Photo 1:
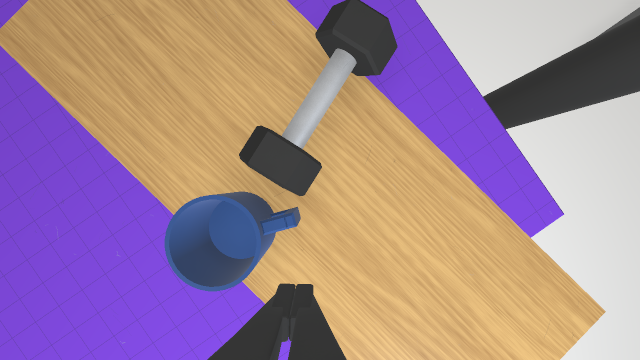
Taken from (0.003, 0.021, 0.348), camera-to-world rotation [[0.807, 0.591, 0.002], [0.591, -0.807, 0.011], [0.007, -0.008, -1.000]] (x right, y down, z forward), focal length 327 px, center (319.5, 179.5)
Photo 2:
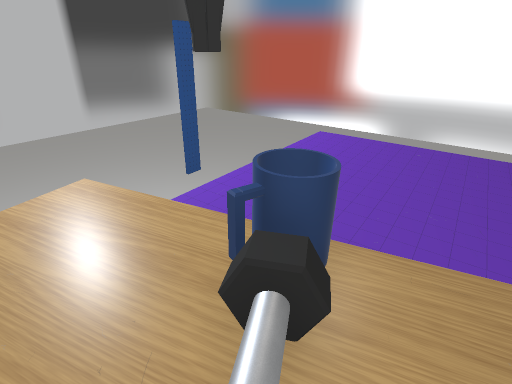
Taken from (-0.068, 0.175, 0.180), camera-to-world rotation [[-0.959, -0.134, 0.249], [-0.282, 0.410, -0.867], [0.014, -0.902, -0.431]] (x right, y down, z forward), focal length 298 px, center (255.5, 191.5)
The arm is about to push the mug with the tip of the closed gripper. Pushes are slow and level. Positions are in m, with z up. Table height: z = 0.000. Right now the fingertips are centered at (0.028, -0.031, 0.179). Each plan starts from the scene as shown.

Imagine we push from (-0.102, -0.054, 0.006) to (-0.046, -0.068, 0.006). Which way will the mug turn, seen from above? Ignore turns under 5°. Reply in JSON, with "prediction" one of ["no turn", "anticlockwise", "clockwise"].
{"prediction": "anticlockwise"}

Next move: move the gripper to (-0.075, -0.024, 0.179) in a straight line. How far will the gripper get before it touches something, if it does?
All the way

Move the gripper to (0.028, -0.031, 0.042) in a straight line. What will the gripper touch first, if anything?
Nothing

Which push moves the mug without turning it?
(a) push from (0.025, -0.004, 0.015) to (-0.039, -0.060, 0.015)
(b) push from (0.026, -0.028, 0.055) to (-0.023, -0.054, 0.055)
(b)

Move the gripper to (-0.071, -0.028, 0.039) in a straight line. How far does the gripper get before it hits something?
About 0.103 m

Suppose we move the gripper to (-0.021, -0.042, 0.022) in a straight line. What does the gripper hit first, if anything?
The mug
